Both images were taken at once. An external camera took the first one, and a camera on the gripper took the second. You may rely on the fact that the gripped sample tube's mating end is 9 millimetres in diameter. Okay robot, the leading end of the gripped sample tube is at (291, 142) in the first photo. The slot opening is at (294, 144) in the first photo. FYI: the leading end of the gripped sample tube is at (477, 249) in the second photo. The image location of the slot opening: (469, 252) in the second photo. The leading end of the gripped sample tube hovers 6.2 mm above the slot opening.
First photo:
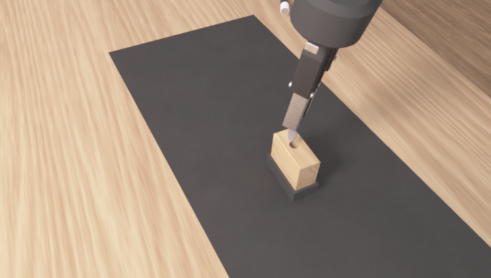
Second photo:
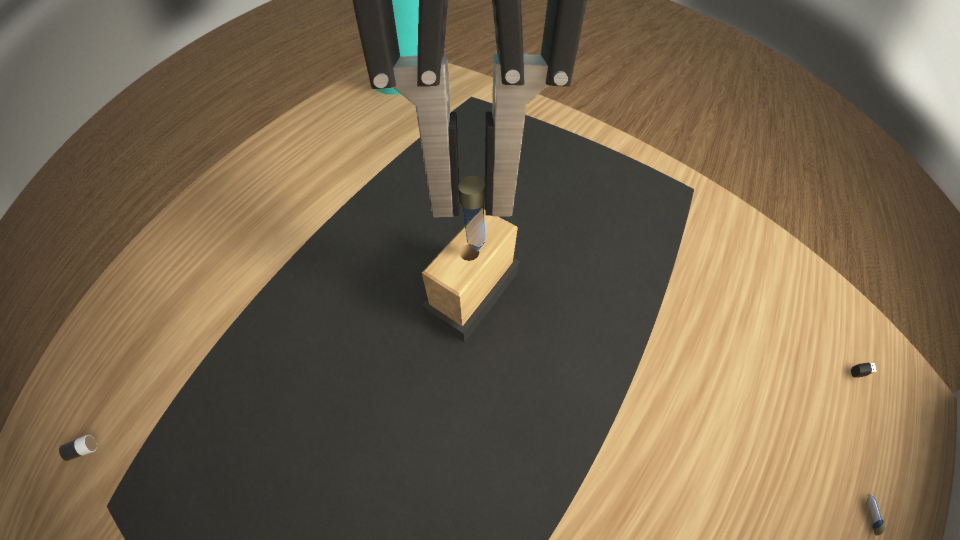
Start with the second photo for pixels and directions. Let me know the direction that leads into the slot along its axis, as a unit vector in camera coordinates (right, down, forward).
[0.00, 0.54, 0.84]
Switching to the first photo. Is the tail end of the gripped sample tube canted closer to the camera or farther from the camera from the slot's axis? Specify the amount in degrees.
3 degrees farther
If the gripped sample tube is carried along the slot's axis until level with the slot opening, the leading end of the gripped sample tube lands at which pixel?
(290, 146)
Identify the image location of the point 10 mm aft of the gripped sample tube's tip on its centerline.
(292, 135)
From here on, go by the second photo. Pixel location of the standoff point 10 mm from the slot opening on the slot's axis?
(468, 240)
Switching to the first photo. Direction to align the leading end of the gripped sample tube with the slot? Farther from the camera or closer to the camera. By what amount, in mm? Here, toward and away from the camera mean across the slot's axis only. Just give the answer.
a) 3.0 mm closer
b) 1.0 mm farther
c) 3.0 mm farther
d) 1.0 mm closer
c
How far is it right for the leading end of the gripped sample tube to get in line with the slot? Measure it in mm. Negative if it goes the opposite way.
3.8
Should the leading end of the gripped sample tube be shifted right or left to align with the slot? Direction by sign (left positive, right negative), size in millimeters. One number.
-3.8
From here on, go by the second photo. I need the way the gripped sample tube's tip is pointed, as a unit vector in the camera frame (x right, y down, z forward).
[0.05, 0.54, 0.84]
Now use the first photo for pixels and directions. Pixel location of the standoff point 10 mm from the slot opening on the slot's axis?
(295, 138)
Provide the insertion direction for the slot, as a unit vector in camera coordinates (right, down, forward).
[-0.04, 0.68, 0.74]
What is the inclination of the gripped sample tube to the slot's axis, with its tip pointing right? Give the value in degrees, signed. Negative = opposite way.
-1
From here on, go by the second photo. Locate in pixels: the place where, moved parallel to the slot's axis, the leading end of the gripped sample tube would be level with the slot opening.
(477, 256)
